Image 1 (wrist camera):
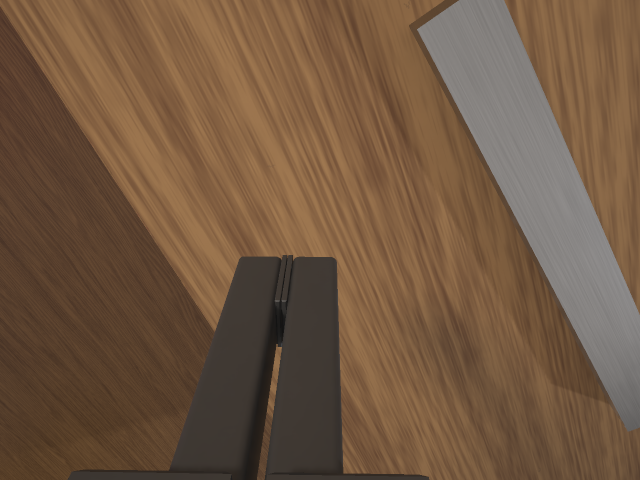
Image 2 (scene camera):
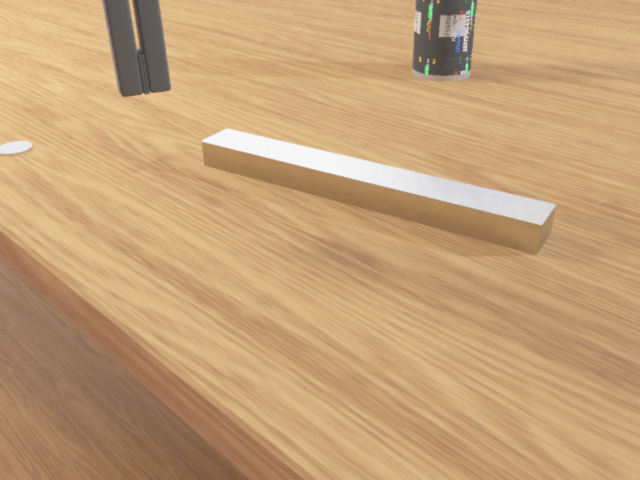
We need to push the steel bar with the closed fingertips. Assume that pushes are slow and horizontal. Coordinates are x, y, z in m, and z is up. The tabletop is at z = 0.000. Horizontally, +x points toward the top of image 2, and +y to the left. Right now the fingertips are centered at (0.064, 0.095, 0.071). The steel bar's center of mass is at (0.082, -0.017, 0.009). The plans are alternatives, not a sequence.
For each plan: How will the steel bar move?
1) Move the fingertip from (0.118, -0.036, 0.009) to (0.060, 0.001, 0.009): It slides, and turns counterclockwise by about 25° (seen from above).
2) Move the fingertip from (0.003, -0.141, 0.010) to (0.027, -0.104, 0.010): It slides along with almost no turn.
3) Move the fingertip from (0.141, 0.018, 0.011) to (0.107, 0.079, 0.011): It slides, and turns counterclockwise by about 20° (seen from above).
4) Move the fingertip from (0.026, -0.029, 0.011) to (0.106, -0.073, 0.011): It slides, and turns counterclockwise by about 35° (seen from above).
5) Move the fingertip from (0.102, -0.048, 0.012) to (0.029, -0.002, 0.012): It slides, and turns clockwise by about 35° (seen from above).
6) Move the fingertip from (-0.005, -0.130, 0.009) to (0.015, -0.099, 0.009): It slides along with almost no turn.
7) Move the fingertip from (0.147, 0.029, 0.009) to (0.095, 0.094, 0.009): It slides, and turns counterclockwise by about 25° (seen from above).
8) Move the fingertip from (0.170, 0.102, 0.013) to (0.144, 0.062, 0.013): It slides along with almost no turn.
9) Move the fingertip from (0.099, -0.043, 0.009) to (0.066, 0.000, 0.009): It slides, and turns clockwise by about 20° (seen from above).
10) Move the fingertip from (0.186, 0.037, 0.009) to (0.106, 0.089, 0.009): It slides, and turns counterclockwise by about 25° (seen from above).
